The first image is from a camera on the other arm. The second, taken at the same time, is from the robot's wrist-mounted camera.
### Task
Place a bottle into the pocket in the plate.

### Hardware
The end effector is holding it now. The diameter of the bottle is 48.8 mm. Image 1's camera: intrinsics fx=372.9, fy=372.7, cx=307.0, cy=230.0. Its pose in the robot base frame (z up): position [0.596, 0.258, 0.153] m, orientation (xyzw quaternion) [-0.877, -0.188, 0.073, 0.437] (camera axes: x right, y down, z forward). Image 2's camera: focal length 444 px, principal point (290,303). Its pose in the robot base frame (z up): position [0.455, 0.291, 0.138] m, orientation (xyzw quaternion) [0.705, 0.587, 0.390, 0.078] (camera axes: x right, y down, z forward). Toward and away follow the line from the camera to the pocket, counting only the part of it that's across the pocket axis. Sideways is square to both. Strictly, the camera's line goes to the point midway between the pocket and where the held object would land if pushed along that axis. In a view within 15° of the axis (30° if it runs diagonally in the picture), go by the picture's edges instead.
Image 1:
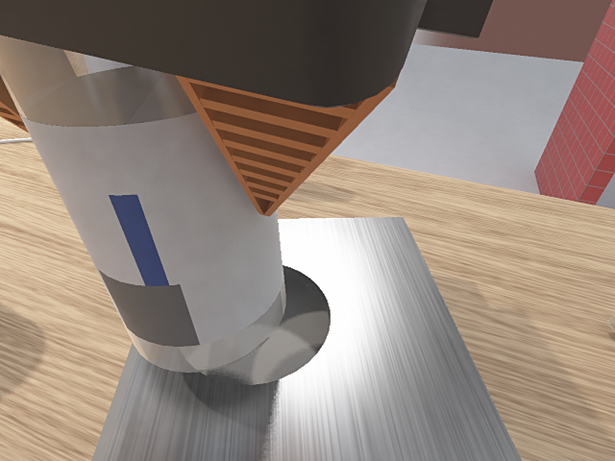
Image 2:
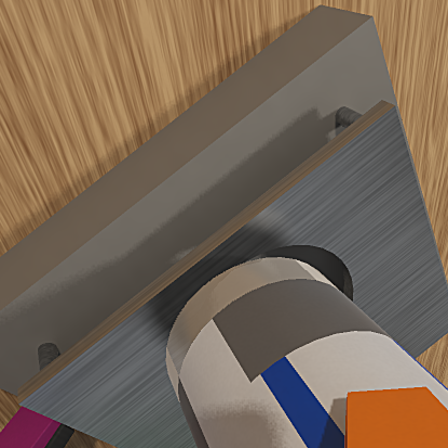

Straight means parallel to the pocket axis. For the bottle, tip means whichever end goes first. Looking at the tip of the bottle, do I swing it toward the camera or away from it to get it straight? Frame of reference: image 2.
Toward

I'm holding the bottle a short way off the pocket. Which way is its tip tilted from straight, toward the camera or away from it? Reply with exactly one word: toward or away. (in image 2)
away

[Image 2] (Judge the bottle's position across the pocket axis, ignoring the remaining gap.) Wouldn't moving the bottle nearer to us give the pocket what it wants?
No

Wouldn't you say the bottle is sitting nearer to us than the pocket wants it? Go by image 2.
Yes

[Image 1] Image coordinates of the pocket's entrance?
(254,313)

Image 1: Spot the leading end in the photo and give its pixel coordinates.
(211,309)

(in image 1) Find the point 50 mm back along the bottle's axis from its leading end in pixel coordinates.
(173,171)

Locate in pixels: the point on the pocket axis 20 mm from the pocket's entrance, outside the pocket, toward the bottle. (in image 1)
(251,273)

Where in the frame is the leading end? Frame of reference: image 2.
(255,336)

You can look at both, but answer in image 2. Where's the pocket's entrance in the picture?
(278,324)

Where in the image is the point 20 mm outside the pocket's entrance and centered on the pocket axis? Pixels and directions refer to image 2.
(309,368)

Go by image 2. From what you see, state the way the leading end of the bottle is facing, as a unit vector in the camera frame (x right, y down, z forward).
[-0.45, -0.51, 0.73]

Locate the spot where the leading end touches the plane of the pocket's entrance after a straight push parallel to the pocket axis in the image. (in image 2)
(240,314)

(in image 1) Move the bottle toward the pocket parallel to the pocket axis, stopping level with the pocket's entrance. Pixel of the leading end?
(215,328)

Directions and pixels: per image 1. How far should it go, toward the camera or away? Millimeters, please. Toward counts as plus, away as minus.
-3.8 mm
